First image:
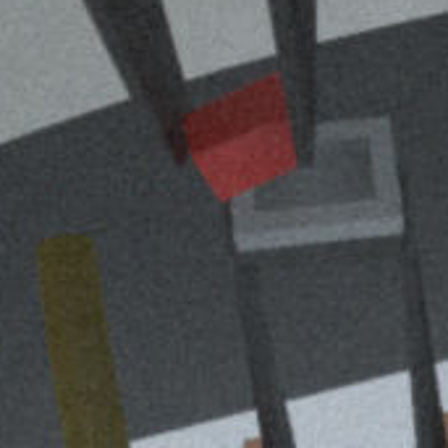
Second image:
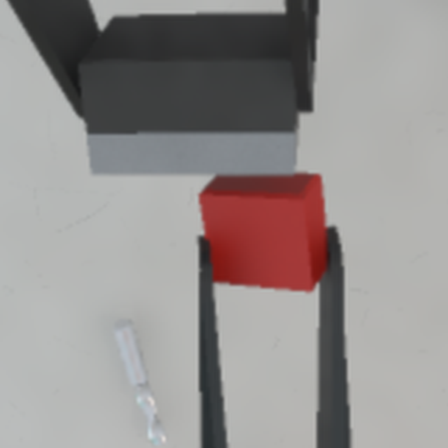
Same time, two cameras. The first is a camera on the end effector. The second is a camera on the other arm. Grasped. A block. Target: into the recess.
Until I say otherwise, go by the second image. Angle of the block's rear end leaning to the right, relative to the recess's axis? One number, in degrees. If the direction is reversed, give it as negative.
5
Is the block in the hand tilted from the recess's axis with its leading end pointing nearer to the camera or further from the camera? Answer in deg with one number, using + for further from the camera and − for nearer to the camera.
4
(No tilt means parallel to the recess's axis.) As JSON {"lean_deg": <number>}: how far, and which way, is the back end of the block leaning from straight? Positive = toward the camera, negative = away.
{"lean_deg": 4}
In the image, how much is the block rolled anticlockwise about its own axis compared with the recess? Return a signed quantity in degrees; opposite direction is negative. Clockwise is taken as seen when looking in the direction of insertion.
18
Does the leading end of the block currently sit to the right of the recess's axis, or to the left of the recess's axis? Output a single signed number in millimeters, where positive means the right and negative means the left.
12
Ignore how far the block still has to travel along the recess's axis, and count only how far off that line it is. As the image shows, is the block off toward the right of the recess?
Yes
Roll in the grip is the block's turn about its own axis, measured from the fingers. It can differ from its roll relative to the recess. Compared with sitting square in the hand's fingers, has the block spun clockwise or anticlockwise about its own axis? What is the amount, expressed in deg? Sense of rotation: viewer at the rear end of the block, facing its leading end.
anticlockwise, 26°
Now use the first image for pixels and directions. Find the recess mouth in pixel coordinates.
(312,173)
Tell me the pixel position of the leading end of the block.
(259,160)
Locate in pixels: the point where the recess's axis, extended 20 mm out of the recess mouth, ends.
(307,130)
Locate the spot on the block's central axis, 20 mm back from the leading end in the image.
(239,121)
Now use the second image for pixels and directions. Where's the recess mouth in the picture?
(200,143)
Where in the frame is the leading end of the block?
(259,181)
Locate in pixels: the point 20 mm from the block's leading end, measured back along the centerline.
(270,263)
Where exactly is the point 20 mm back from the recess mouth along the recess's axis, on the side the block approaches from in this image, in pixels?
(206,226)
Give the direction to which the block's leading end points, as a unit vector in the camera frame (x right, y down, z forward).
[-0.07, -0.83, -0.55]
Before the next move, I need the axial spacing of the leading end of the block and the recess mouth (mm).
9 mm
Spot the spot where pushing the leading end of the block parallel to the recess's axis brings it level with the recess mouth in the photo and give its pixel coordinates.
(258,143)
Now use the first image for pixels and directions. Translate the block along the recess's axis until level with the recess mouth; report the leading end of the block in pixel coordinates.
(263,178)
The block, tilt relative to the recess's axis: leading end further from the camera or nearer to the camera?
further
